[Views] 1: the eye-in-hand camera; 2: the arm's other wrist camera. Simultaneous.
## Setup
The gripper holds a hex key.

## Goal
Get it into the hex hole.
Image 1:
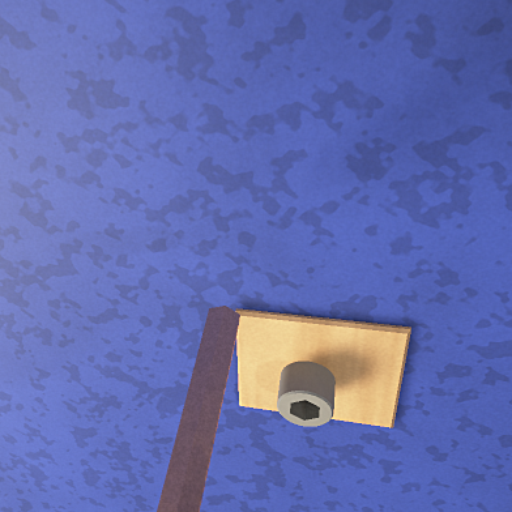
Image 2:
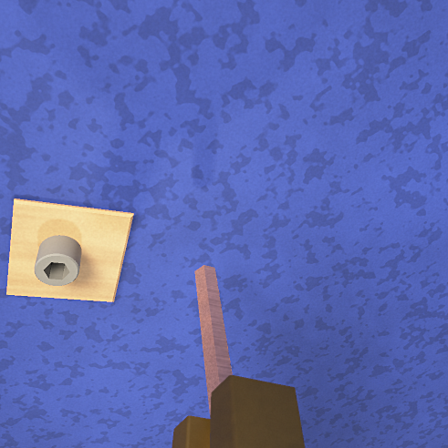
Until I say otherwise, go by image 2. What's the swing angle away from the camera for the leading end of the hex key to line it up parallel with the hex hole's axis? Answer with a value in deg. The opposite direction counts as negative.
-1

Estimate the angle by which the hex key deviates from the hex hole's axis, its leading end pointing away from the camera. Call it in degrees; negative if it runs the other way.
1

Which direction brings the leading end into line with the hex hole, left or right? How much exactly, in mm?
Left, 39.8 mm

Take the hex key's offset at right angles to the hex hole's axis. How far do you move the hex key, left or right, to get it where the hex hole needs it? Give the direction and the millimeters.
39.8 mm left

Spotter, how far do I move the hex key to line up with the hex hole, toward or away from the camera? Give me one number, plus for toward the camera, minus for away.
-7.4 mm

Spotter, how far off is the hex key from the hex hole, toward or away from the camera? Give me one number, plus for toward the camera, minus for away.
+7.4 mm

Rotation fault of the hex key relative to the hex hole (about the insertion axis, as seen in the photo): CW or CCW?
CW

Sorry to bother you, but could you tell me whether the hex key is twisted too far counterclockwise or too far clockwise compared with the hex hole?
Clockwise

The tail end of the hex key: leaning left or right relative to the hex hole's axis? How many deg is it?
Left, 3 degrees

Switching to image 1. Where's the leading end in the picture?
(224, 315)

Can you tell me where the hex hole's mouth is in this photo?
(304, 410)

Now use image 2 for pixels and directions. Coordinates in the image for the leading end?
(205, 272)

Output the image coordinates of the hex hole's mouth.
(56, 271)

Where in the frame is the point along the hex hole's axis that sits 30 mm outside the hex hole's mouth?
(39, 362)

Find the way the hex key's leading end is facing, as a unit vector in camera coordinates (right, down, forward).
[-0.13, -0.50, 0.86]

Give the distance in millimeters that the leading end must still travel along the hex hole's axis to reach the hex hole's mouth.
11.2 mm

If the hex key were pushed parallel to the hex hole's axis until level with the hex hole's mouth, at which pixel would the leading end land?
(200, 246)

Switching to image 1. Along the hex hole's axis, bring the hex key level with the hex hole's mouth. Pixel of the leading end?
(234, 272)
